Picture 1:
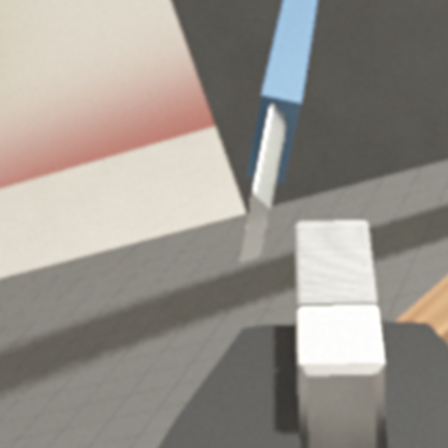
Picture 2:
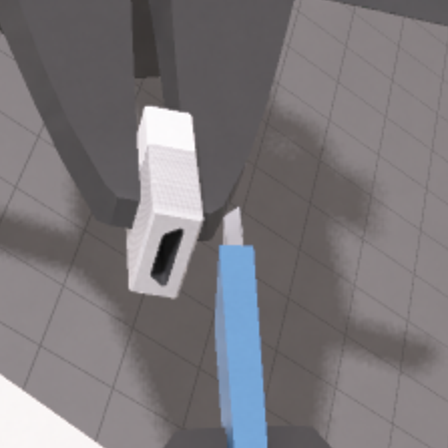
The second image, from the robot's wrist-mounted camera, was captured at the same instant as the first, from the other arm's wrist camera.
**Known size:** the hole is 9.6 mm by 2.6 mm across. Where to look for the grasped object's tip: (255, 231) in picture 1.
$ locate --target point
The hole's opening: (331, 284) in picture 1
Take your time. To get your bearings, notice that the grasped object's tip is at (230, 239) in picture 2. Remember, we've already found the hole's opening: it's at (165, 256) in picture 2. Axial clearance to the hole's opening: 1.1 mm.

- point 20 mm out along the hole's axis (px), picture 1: (325, 188)
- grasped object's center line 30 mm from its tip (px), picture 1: (291, 45)
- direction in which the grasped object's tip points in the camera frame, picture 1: [-0.12, 0.72, -0.68]
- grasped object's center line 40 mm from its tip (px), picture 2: (241, 402)
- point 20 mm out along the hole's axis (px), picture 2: (174, 365)
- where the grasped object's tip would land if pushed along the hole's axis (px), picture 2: (229, 233)
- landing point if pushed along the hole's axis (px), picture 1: (255, 236)
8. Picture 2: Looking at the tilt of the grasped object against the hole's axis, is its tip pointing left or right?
right
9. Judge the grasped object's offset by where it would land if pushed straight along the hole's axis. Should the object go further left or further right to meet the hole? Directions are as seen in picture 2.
left
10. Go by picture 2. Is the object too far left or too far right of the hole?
right
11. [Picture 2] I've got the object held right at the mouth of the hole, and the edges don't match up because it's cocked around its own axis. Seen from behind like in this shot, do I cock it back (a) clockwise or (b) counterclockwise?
a
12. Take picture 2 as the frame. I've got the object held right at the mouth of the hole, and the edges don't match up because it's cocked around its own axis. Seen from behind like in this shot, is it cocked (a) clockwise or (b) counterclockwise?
b
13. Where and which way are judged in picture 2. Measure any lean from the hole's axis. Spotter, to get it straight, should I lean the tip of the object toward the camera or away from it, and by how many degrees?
Toward the camera, 15°
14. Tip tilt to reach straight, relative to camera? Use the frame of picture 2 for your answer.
15° toward the camera.
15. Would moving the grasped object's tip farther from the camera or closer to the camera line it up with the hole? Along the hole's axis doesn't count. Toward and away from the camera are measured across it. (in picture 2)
farther
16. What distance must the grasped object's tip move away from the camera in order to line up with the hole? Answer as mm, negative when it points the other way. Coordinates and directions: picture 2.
2.5
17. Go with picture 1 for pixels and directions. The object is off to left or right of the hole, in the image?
Left
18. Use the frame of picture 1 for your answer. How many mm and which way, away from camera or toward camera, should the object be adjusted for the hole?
5.2 mm away from the camera.
